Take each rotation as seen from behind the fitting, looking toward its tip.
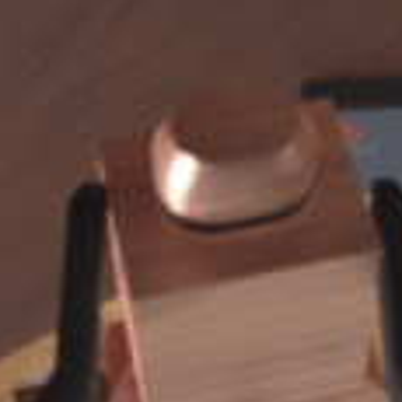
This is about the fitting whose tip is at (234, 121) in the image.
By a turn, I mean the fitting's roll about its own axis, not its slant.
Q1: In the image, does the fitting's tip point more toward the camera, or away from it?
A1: toward
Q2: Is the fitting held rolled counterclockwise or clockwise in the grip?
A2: clockwise
